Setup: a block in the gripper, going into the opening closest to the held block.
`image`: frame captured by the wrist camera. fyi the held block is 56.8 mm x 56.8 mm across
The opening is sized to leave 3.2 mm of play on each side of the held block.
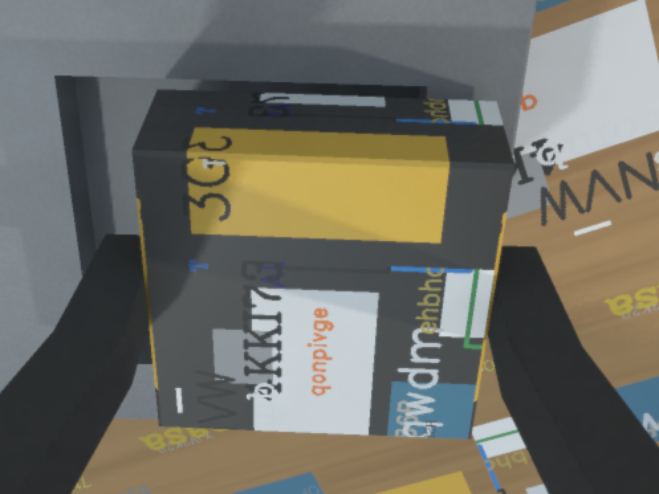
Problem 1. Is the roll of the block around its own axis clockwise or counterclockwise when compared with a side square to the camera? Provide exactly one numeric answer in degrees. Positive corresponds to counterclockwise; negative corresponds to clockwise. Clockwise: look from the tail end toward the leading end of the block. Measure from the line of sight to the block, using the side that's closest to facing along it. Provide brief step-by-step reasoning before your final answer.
Across its leading end, its midline runs from (172, 229) to (472, 240)
Square to the camera, that would run from (172, 226) to (472, 243)
So it's rolled about 1° counterclockwise
Answer: 1
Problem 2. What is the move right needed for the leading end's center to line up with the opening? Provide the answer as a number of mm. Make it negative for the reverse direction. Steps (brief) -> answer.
Leading end at (322, 235), opening at (244, 238)
Gap along the axis ≈ 1.9 mm
Pushed straight in, it lands at (322, 229)
Its miss has a component of 77.0 px right
Scale that way ≈ 5.35 px/mm
Offset = 77.0 / 5.35 = 14.4 mm
Answer: -14.4
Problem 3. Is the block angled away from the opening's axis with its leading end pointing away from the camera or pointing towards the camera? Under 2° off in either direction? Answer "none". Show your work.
Leading end at (322, 235)
20 mm back along its center line: (318, 300)
If it were straight, that would be at (320, 298)
The difference has a component of 1.3 px away from the camera
At about 4.83 px/mm, that's 1.3 / 4.83 = 0.3 mm
Its tail end leans asin(0.3 / 20) = 1° that way, so its leading end points towards the camera
Answer: none
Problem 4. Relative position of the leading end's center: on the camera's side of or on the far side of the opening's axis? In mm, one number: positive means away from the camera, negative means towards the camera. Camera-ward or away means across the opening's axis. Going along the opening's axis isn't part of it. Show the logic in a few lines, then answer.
Leading end at (322, 235), opening at (244, 238)
Gap along the axis ≈ 1.9 mm
Pushed straight in, it lands at (322, 229)
Its miss has a component of 15.7 px towards the camera
Scale that way ≈ 4.5 px/mm
Offset = 15.7 / 4.5 = 3.5 mm
Answer: -3.5
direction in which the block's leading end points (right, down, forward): [0.03, -0.56, 0.83]
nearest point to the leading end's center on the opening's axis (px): (243, 243)
